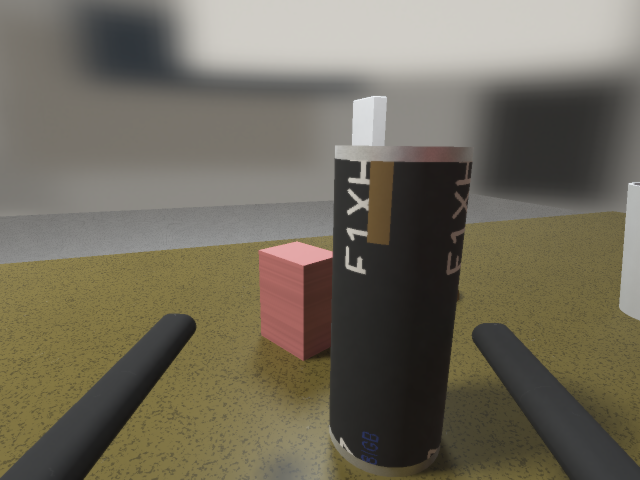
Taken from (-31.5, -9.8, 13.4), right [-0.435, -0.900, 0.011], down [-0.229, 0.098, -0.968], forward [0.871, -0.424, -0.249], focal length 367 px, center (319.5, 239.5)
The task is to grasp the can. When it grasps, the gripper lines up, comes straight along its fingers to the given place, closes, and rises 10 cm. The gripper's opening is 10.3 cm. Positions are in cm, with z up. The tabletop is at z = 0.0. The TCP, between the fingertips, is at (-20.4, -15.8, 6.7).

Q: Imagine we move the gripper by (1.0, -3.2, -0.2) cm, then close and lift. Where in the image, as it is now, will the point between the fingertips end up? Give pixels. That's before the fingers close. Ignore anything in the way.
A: (386, 307)

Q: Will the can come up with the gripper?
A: Yes

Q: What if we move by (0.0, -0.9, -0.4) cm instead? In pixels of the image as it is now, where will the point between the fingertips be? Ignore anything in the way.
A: (352, 333)

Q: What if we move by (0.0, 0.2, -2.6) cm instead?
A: (327, 389)

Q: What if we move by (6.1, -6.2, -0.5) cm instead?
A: (377, 270)

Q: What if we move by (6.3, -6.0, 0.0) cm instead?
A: (371, 262)

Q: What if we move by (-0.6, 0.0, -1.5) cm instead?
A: (338, 370)

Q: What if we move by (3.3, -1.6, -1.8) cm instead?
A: (328, 326)

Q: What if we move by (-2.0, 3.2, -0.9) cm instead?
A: (266, 406)
